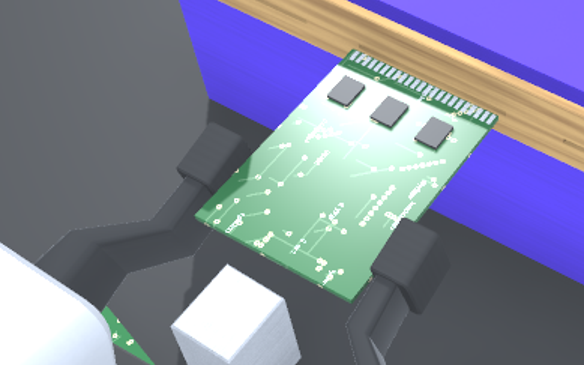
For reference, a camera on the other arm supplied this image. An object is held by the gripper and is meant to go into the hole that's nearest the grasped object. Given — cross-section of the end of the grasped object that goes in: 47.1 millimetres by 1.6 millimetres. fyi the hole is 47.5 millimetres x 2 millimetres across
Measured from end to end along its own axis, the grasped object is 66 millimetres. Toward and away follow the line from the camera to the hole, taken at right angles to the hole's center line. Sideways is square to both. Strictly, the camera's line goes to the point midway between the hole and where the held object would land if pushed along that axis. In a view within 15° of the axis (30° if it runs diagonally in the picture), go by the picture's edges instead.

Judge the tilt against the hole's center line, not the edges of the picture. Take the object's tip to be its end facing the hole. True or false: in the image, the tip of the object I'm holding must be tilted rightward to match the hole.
False
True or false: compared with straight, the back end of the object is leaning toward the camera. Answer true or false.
true
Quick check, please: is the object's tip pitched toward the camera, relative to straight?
No
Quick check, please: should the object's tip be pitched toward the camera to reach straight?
Yes
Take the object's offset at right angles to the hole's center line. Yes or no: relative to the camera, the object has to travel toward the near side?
No
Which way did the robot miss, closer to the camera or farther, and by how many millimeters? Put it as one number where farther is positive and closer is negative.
-1.3 mm
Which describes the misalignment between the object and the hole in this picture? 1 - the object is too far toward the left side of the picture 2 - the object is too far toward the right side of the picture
1
